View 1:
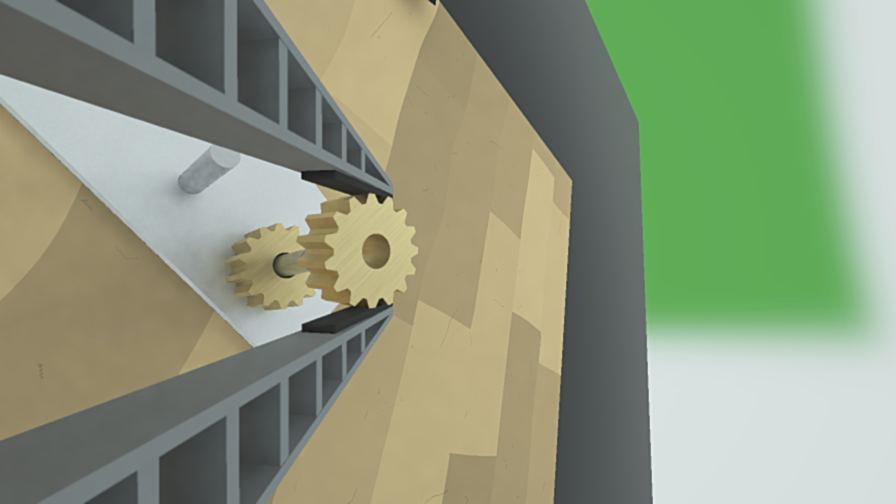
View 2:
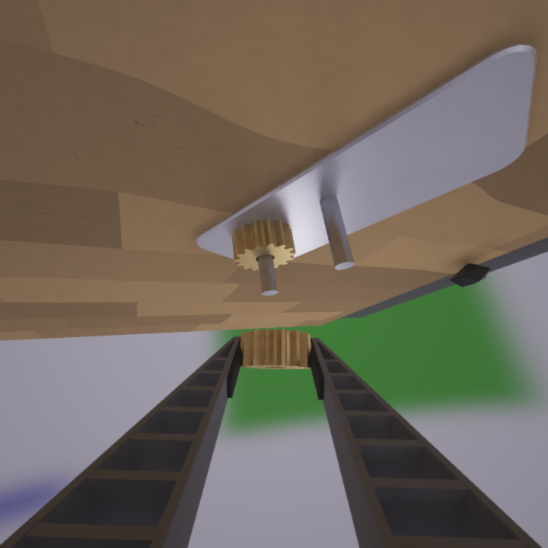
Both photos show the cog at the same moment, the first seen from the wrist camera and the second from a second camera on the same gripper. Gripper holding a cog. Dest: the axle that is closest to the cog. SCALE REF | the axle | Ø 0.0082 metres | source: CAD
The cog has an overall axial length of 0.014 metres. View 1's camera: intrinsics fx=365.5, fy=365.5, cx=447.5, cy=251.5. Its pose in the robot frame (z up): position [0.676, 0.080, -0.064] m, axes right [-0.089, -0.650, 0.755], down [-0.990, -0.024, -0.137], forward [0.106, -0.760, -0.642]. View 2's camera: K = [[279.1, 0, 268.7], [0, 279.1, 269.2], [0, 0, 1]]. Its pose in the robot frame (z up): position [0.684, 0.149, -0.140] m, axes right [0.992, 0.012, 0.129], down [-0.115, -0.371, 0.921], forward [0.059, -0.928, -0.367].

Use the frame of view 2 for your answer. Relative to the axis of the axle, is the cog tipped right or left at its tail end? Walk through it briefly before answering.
Leading end at [275, 335]
10 mm back along its center line: [275, 357]
If it were straight, that would be at [278, 356]
The difference has a component of 3.2 px left
At about 2.17 px/mm, that's 3.2 / 2.17 = 1.5 mm
Its tail end leans asin(1.5 / 10) = 9° that way, so its leading end points right
=> left
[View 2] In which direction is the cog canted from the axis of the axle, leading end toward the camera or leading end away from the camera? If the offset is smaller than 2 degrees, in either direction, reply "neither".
neither
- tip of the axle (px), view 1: [312, 259]
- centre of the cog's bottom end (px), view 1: [347, 250]
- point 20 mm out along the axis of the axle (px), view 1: [345, 251]
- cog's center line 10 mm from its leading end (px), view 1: [366, 251]
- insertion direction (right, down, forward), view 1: [-0.75, 0.14, 0.64]
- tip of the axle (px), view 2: [269, 293]
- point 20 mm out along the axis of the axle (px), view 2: [275, 333]
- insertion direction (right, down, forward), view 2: [-0.13, -0.92, 0.37]
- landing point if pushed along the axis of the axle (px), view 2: [269, 293]
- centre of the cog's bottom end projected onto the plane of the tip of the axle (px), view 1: [311, 259]
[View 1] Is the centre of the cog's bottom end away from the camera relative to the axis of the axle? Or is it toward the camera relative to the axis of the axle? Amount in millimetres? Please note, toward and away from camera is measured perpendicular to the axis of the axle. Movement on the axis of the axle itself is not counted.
toward, 0.1 mm
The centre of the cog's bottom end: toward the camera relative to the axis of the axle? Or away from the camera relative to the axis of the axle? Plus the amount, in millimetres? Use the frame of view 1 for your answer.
toward, 0.1 mm
